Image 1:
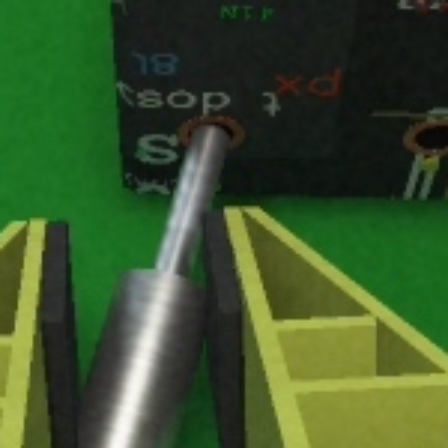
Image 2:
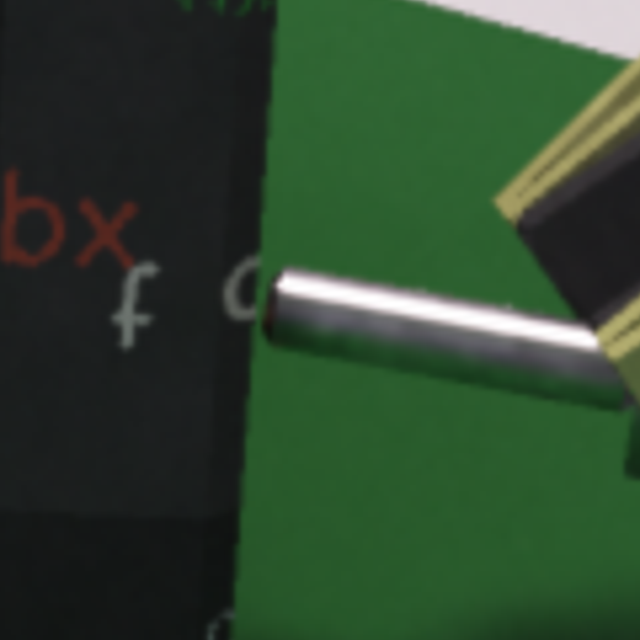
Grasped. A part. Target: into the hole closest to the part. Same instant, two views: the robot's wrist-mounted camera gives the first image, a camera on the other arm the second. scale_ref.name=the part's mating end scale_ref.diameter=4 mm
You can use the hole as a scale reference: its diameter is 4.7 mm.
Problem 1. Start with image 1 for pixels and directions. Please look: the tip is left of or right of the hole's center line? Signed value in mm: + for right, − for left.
0.1
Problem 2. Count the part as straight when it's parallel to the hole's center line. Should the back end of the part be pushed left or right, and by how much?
Right, 13°
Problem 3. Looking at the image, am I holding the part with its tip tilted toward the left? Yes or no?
No
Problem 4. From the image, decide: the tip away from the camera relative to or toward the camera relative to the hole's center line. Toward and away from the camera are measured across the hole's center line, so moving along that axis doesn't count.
toward
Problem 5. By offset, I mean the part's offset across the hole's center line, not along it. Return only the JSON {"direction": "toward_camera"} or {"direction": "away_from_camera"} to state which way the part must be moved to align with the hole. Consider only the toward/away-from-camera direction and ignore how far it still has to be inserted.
{"direction": "away_from_camera"}
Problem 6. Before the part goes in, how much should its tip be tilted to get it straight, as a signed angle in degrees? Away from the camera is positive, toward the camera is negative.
+4°
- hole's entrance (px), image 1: (211, 134)
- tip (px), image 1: (212, 131)
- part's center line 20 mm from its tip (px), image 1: (160, 309)
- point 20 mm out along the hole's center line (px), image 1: (207, 309)
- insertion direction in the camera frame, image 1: [0.07, -0.90, 0.43]
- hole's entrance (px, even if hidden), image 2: (235, 359)
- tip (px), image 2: (267, 305)
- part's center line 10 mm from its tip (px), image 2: (473, 343)
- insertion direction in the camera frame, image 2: [-1.00, -0.04, 0.01]
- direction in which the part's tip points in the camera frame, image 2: [-0.96, -0.17, 0.21]
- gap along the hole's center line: 1.4 mm
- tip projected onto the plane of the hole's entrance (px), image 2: (239, 304)
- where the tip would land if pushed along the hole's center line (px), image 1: (212, 119)
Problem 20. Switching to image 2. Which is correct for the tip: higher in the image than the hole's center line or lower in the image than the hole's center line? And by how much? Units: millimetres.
2.7 mm higher
